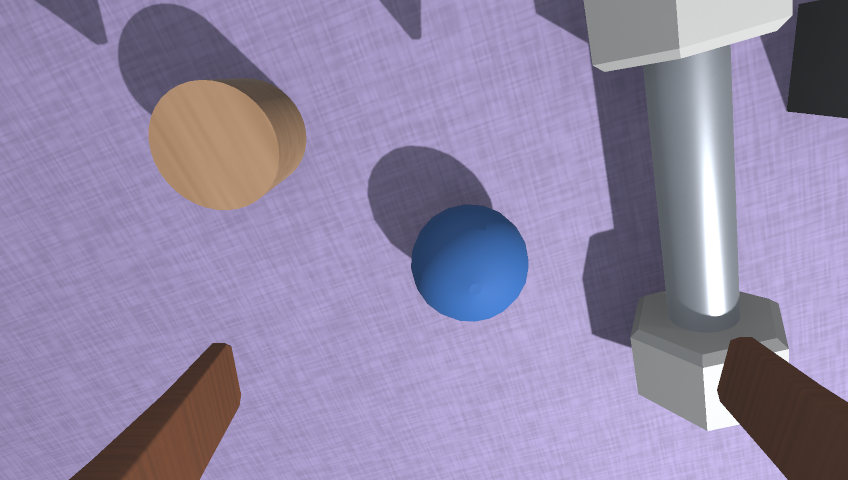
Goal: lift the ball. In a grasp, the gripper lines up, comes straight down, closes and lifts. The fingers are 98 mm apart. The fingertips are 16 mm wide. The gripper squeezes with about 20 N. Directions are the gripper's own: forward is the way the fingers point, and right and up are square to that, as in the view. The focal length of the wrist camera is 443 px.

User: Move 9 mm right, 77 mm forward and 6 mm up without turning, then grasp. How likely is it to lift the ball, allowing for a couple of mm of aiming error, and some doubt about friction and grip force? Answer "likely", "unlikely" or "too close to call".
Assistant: too close to call
